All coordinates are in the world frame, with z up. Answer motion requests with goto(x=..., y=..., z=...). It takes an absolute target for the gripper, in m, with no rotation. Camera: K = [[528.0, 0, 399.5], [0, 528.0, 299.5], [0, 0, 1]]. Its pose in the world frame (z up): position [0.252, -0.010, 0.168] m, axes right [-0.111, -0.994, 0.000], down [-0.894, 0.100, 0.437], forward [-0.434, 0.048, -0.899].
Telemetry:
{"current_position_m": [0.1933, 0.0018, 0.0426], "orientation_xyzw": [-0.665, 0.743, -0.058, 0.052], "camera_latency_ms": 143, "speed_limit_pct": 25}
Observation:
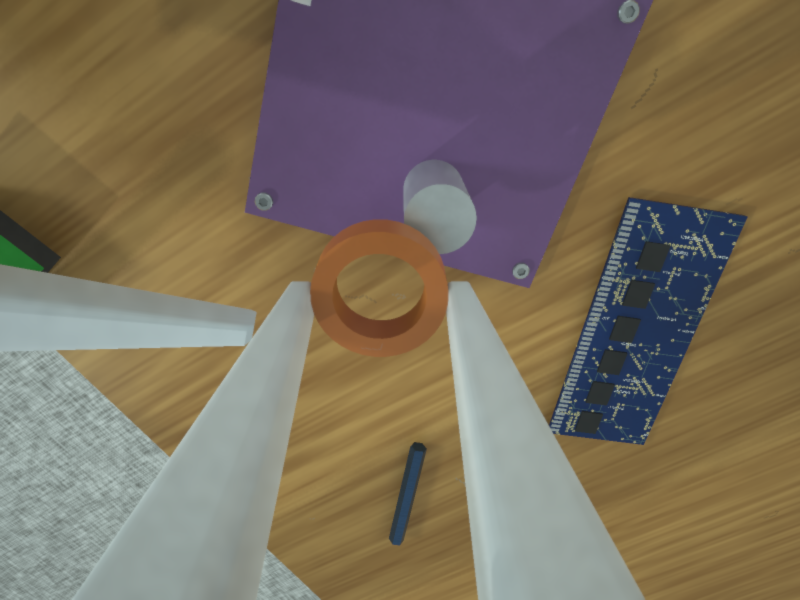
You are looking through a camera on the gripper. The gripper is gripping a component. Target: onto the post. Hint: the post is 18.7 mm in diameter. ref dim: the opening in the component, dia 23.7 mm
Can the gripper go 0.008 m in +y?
goto(x=0.1933, y=0.0098, z=0.0426)
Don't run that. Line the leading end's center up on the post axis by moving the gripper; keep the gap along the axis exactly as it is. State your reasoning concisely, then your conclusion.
Now at [0.1933, 0.0018, 0.0426]
Move by [0.0147, -0.0173, 0.0000]
x: 0.1933 + 0.0147 = 0.2080
y: 0.0018 - 0.0173 = -0.0155
z: 0.0426 + 0.0000 = 0.0426
So: goto(x=0.2080, y=-0.0155, z=0.0426)
